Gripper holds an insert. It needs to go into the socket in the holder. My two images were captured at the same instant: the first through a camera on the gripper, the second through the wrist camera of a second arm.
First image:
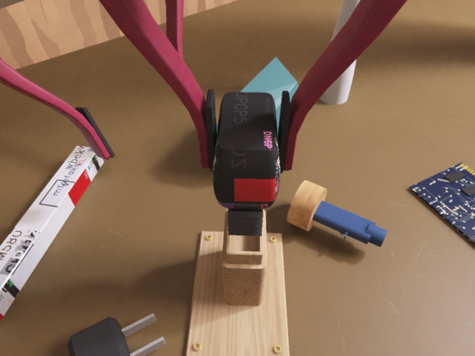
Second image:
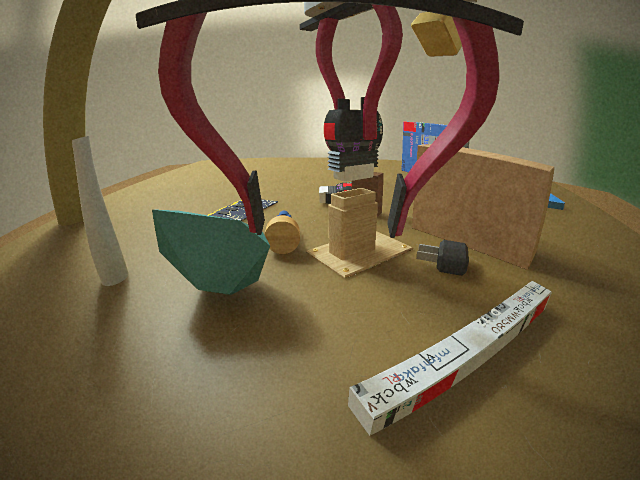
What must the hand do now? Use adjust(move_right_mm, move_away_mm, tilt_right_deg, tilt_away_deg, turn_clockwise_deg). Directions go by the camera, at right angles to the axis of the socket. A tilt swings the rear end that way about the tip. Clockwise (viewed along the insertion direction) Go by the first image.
adjust(0.0, 0.0, 0, 0, 0)
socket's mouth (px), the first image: (245, 225)
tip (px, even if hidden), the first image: (245, 209)
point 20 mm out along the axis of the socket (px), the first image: (245, 196)
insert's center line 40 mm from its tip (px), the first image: (247, 138)
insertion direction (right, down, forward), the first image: [0.00, 0.69, 0.72]
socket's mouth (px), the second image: (353, 192)
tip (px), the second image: (353, 177)
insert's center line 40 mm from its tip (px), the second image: (354, 122)
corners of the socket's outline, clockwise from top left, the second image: (333, 193), (361, 188), (373, 191), (344, 198)
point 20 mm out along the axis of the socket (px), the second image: (353, 166)
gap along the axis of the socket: 11 mm
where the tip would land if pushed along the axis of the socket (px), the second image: (353, 192)
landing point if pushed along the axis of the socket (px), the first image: (245, 225)
